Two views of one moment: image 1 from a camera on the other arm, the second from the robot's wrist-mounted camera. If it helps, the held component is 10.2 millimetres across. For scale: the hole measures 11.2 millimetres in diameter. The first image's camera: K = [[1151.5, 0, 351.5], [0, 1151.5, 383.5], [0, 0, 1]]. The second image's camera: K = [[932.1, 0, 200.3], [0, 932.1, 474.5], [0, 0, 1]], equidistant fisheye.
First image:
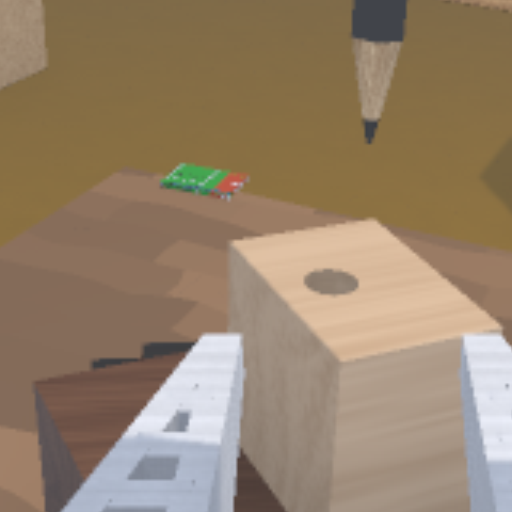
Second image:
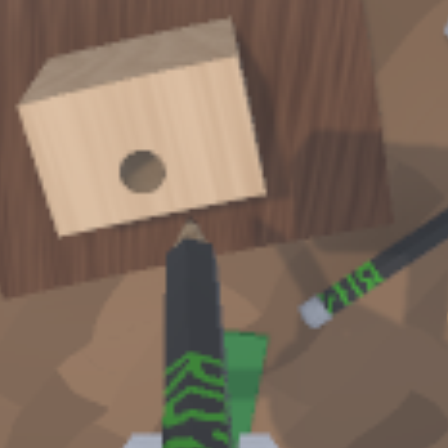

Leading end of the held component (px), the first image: (369, 142)
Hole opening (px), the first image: (331, 282)
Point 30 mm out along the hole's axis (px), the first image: (340, 140)
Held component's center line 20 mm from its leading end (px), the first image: (377, 30)
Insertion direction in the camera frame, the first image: [-0.07, 0.84, 0.54]
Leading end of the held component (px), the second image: (190, 219)
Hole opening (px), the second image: (142, 172)
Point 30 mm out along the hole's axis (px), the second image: (134, 221)
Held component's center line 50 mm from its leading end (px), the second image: (195, 345)
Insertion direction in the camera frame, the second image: [0.00, -0.63, 0.78]
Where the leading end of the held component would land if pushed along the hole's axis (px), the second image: (191, 164)
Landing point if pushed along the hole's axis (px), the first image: (355, 309)
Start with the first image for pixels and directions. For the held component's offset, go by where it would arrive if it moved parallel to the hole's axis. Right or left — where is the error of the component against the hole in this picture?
Right
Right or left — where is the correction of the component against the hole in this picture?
Left
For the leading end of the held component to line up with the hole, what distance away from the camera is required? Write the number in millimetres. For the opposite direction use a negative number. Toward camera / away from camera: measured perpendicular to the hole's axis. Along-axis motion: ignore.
11
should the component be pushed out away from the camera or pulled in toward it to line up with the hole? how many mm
pushed out away from the camera, 11 mm
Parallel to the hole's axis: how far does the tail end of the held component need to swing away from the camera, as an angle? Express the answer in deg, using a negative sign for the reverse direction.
1
